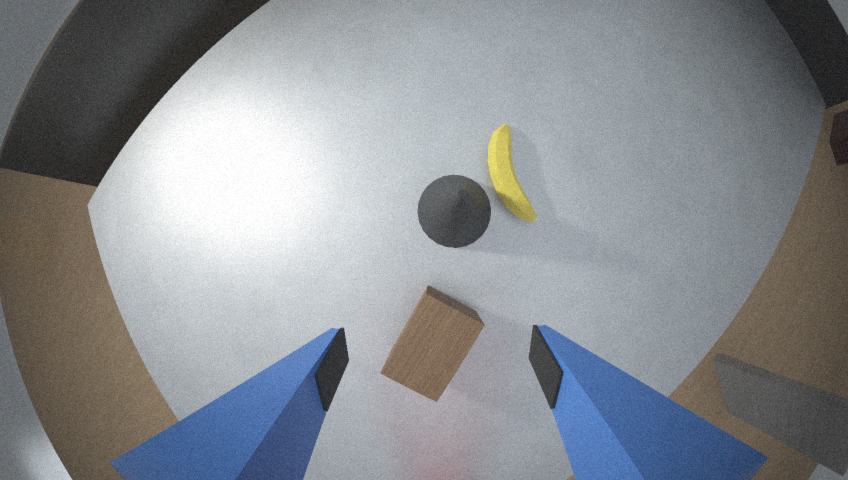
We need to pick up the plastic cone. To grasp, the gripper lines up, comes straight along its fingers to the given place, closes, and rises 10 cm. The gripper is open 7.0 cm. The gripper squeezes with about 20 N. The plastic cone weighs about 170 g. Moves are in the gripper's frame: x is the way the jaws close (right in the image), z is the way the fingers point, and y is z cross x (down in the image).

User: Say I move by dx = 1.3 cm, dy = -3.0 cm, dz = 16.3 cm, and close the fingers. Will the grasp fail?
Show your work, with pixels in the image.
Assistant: Open fingertips: [410, 207] and [493, 206]
Their height above the table: 7.0 cm
Way in: clear.
The fingers overlap it by 2.9 cm from their tips.
Width at the pads: 2.9 cm
Once gripped, the pads press on it about 20° from head-on.
Weight: about 170 g
Center of mass: [456, 207]
The pads can hold that.
Answer: No

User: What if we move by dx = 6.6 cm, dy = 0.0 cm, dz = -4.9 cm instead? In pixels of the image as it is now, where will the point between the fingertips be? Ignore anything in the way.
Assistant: [666, 411]

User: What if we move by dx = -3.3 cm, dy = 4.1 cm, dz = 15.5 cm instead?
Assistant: [400, 290]

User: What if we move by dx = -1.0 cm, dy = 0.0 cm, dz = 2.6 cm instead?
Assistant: [416, 314]

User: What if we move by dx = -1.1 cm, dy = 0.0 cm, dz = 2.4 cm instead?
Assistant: [413, 317]
